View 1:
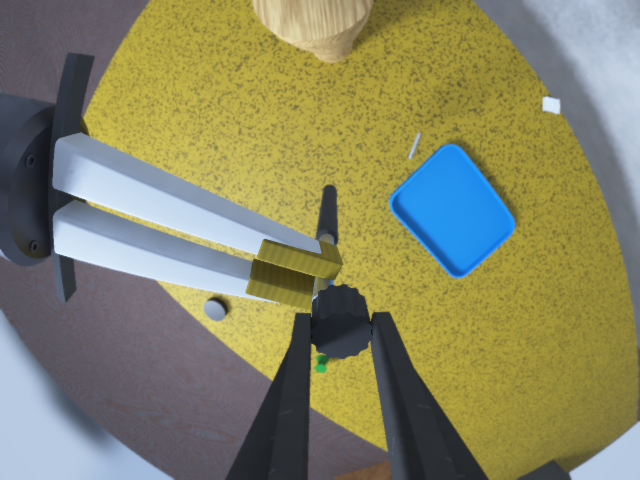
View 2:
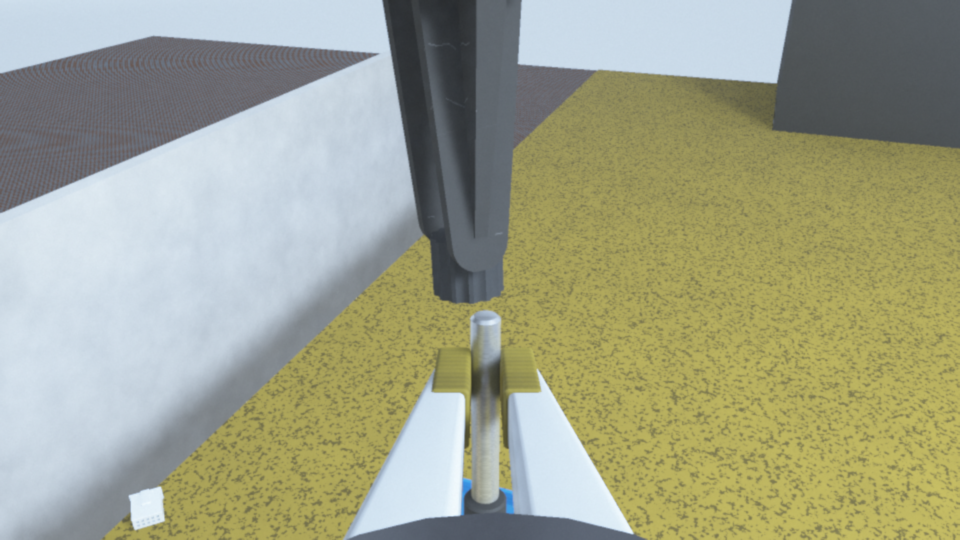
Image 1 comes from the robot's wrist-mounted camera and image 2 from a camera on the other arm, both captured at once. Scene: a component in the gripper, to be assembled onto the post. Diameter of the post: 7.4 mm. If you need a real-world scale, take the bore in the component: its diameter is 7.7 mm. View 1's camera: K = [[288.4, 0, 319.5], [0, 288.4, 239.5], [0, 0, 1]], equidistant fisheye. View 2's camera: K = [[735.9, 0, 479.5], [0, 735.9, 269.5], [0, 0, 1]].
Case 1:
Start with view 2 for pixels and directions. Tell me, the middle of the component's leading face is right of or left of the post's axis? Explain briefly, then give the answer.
Leading end at [468, 290], post at [485, 315]
Gap along the axis ≈ 4.9 mm
Pushed straight on, it lands at [468, 308]
Its miss has a component of 17.0 px left
Scale that way ≈ 4.06 px/mm
Offset = 17.0 / 4.06 = 4.2 mm
Final answer: Left

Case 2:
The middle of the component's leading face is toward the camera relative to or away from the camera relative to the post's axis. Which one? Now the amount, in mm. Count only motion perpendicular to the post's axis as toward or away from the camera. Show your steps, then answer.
View 2: leading end at [468, 290], post at [485, 315]
View 1: leading end at [338, 307], post at [322, 303]
Let g be the gap along the axis, d the offset away from view 2's camera, and s the offset to the right in view 2
s ≈ -4.2 mm
In view 2 it looks 6.2 mm out along the axis: 0.9 g + 0.43 d + 0.01 s = 6.2
In view 1 it looks 5.1 mm across the axis (right is positive): 0.94 d - 0.33 s = 5.1
Solving: g = 5.0 mm, d = 4.0 mm
Final answer: Away, 4.0 mm

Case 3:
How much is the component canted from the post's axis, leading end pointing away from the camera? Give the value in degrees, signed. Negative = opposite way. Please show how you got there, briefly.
Leading end at [468, 290]
10 mm back along its center line: [466, 252]
If it were straight, that would be at [468, 252]
The difference has a component of 0.5 px away from the camera
At about 1.46 px/mm, that's 0.5 / 1.46 = 0.3 mm
Its tail end leans asin(0.3 / 10) = 2° that way, so its leading end points toward the camera
Final answer: -2
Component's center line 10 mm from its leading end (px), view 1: [340, 327]
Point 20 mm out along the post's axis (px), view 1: [320, 345]
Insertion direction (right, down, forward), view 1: [0.05, -0.39, 0.92]
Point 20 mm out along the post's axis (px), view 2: [485, 238]
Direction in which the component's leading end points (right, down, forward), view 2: [0.04, 0.94, 0.34]
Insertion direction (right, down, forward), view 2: [0.00, 0.93, 0.38]
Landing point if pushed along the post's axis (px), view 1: [338, 298]
